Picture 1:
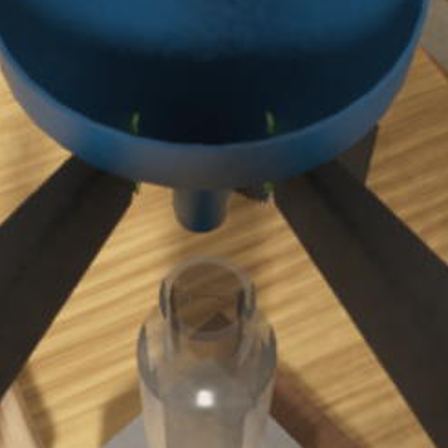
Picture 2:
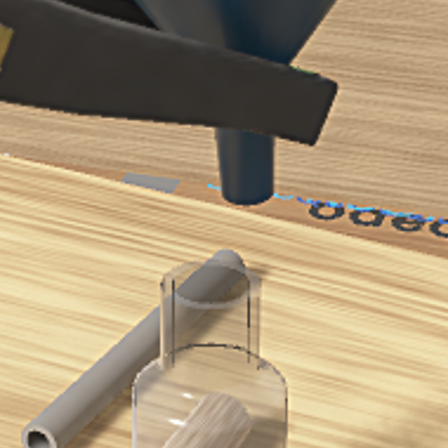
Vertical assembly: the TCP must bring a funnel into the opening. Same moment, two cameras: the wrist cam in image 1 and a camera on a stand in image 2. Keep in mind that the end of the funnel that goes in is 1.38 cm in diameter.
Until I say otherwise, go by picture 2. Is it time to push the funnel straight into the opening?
Not yet. Tilt the funnel's tail end 3° right and 3° away from the camera, pivoting on its tip. Shift the funnel 7.4 mm left and 8.1 mm toward the camera. Then slide it straight in.

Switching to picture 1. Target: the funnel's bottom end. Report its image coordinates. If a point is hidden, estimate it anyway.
[200, 209]

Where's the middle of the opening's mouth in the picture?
[207, 296]

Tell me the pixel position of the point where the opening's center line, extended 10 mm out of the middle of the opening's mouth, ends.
[207, 274]

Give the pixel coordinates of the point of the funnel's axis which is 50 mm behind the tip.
[203, 63]

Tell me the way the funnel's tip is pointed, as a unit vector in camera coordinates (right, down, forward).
[-0.01, 0.54, 0.84]

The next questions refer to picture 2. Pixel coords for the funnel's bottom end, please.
[247, 192]

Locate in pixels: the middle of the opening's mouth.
[210, 284]

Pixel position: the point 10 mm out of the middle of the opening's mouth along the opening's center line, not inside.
[211, 241]

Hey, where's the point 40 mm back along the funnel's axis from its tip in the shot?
[240, 20]

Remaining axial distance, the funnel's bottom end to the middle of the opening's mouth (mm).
17.4 mm

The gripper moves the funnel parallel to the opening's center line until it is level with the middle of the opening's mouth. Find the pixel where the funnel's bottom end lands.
[246, 265]

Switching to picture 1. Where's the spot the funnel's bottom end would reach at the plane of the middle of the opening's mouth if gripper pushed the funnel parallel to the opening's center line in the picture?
[200, 252]

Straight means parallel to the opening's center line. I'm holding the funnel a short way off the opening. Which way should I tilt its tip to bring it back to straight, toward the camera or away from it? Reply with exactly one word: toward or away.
toward

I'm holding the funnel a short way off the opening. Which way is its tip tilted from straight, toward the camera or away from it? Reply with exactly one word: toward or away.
away
